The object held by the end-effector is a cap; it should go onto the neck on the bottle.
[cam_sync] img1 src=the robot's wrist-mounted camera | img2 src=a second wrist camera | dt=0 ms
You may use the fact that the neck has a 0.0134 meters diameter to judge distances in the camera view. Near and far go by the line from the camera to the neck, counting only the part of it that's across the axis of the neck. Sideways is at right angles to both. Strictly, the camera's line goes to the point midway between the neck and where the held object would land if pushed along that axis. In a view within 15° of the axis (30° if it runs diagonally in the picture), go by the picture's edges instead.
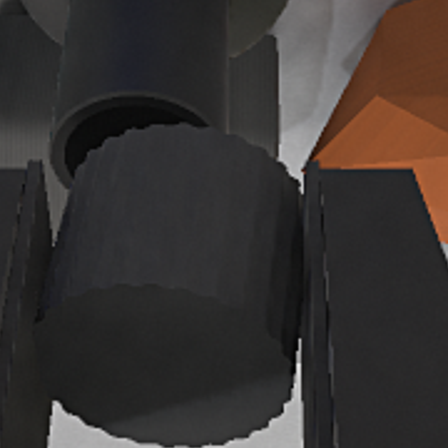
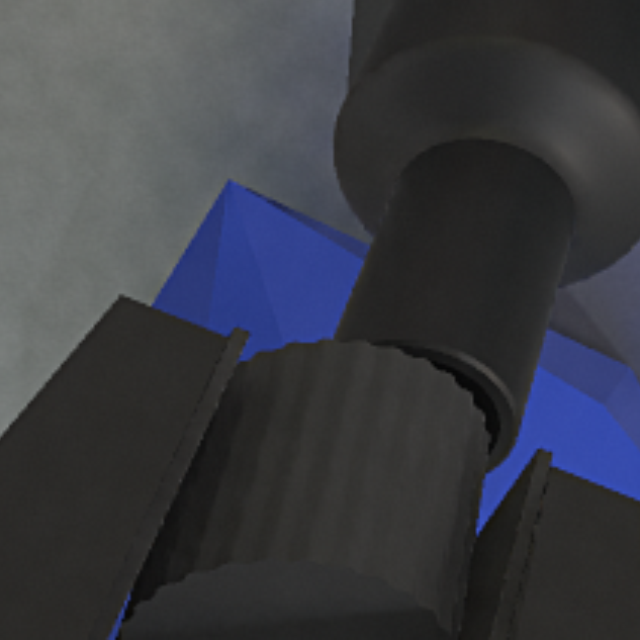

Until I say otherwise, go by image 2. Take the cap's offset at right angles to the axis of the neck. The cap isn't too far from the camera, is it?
No, it isn't.
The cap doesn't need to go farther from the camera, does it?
Yes, it does.
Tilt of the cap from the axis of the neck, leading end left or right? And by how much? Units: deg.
6° left
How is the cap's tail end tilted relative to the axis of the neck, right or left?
right
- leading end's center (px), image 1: [190, 211]
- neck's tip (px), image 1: [137, 158]
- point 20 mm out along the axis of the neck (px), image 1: [119, 377]
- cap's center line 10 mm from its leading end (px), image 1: [169, 318]
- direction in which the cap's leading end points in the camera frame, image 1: [0.11, -0.67, 0.74]
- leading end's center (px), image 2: [340, 440]
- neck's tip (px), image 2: [414, 419]
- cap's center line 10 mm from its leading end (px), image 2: [304, 590]
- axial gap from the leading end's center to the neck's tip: 4.3 mm
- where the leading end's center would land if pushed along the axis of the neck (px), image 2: [361, 385]
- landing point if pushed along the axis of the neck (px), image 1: [191, 169]
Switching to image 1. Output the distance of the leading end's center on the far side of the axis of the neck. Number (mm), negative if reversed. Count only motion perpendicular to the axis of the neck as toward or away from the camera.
0.8
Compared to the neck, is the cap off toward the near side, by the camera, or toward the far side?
Toward the far side, 0.8 mm.
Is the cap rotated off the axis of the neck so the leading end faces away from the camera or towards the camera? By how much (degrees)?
1° towards
